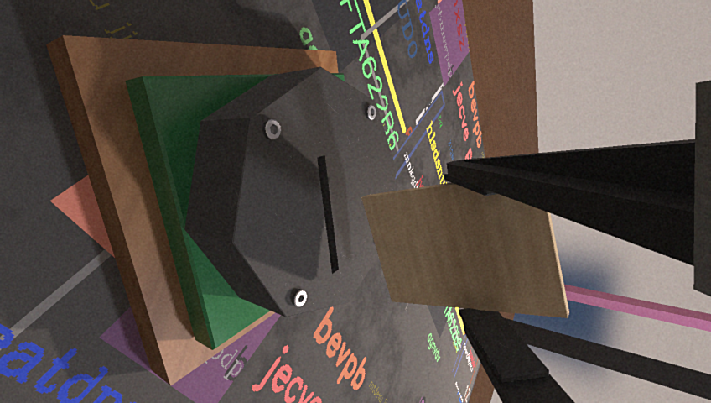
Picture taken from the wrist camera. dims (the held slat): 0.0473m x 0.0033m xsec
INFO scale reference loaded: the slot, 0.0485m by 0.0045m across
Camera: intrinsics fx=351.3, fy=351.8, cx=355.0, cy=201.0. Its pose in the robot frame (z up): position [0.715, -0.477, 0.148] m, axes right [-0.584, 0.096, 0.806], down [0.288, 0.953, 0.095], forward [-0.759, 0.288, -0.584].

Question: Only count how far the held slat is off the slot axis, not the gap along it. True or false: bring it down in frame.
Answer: False

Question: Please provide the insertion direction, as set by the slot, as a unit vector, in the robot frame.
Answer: [0.00, 0.00, -1.00]

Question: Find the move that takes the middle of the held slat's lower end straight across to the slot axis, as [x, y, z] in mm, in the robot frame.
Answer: [14.4, -17.9, 0.0]

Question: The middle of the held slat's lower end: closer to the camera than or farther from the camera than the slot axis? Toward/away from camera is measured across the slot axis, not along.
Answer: Farther

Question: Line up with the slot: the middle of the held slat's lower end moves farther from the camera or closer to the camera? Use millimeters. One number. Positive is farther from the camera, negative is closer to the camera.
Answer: -21

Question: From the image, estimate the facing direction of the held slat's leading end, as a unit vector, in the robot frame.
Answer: [-0.01, 0.21, -0.98]

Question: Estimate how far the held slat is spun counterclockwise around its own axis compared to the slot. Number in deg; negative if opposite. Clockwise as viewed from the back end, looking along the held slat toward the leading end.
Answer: 2

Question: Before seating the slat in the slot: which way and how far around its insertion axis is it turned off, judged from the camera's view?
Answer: counterclockwise 2°

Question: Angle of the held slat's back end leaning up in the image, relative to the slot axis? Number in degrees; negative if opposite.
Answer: 11

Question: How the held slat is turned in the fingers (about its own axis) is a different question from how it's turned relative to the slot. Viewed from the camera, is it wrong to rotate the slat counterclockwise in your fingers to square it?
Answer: Yes

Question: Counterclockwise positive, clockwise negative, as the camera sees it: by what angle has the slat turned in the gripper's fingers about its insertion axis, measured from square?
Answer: 6°

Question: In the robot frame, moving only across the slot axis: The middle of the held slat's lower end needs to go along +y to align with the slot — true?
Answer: No

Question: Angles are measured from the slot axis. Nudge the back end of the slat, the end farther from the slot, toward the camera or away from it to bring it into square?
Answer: Away from it

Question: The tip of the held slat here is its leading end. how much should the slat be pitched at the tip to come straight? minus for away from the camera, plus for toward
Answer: +6°

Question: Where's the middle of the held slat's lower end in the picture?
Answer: (378, 249)

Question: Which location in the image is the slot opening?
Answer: (328, 216)

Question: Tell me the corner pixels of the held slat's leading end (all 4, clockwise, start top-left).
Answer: (360, 197), (365, 195), (395, 297), (391, 301)

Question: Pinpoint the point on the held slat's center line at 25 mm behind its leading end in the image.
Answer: (432, 248)

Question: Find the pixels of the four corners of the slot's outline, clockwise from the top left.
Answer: (317, 157), (324, 155), (338, 269), (332, 274)

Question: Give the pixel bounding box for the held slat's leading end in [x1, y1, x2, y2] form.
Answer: [360, 195, 395, 301]

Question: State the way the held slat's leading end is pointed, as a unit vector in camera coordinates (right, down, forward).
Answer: [-0.76, 0.10, 0.64]

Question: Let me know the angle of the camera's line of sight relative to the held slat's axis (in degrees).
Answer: 53

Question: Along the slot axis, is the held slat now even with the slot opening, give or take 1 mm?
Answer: No

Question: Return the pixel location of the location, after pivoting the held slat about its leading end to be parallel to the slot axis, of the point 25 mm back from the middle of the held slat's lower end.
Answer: (434, 261)

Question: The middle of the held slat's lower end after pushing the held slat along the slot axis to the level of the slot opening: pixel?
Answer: (354, 244)
